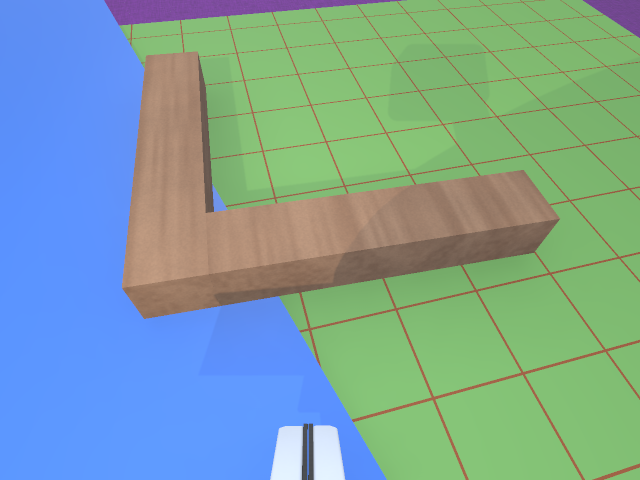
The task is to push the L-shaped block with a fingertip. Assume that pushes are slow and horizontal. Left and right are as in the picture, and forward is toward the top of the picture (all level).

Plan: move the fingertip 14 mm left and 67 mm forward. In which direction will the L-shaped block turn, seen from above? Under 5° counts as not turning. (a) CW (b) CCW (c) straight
c
